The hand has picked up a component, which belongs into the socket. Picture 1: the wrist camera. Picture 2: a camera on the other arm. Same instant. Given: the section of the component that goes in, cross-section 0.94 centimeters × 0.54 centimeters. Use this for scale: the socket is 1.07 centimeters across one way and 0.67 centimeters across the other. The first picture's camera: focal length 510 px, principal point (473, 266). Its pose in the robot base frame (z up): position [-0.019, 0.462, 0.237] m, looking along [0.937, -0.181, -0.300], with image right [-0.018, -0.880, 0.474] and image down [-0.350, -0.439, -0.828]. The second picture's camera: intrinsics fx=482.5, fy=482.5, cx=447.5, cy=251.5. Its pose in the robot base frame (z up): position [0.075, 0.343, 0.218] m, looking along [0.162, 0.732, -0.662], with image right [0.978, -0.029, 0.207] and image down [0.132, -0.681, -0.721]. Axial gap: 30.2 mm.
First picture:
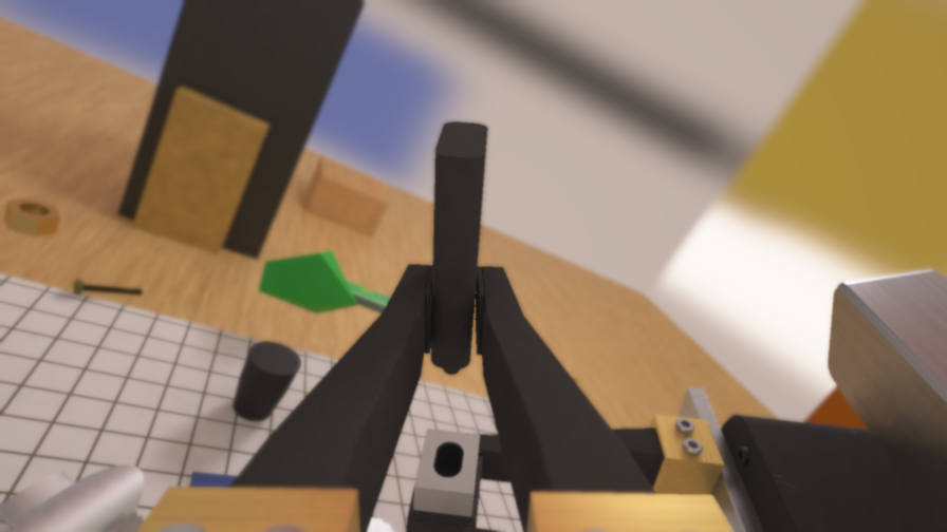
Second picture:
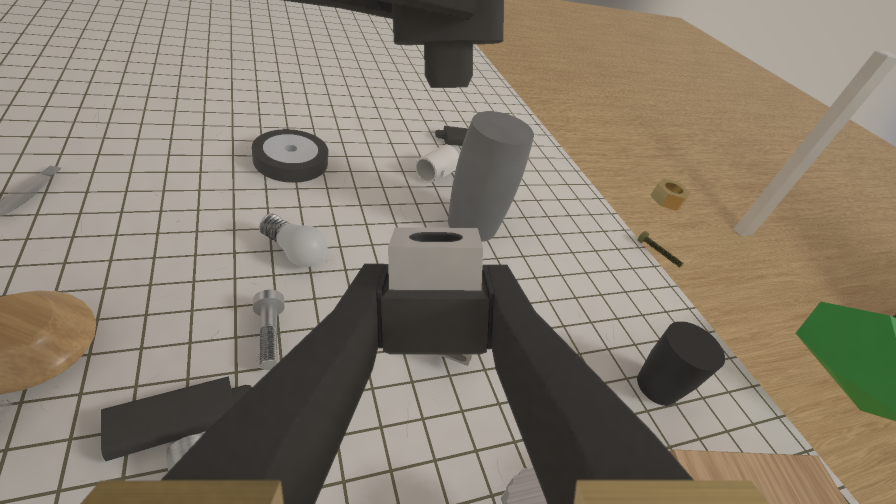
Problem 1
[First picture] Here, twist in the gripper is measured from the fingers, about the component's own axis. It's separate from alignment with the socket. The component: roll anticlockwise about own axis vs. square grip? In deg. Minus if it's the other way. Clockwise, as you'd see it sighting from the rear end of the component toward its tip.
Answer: -3
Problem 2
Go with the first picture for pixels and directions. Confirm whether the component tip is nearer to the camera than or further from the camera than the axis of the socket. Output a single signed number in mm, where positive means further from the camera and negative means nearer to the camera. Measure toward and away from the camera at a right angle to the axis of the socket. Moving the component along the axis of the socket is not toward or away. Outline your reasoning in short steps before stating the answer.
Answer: The first picture: tip at (451, 364), socket at (448, 459)
The second picture: tip at (449, 87), socket at (435, 236)
Let g be the gap along the axis, d the offset away from the first picture's camera, and s the offset to the right in the first picture
s ≈ -0.5 mm
In the first picture it looks 21.1 mm out along the axis: 0.63 g + 0.77 d = 21.1
In the second picture it looks 29.2 mm out along the axis: 0.96 g + 0.02 d - 0.28 s = 29.2
Solving: g = 30.2 mm, d = 2.7 mm
Answer: +2.7
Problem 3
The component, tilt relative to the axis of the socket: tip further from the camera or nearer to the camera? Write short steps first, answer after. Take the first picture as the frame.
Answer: Tip at (451, 364)
50 mm back along its center line: (461, 164)
If it were straight, that would be at (462, 161)
The difference has a component of 2.7 px nearer to the camera
At about 1.71 px/mm, that's 2.7 / 1.71 = 1.6 mm
Its rear end leans asin(1.6 / 50) = 2° that way, so its tip points further from the camera
Answer: further
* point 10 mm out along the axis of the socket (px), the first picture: (450, 432)
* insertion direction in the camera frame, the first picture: [-0.06, 0.87, 0.50]
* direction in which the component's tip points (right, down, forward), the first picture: [-0.06, 0.85, 0.52]
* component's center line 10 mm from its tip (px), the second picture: (448, 31)
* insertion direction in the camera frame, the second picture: [-0.01, 0.95, 0.32]
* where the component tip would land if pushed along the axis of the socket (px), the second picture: (447, 236)
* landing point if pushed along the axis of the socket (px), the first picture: (447, 451)
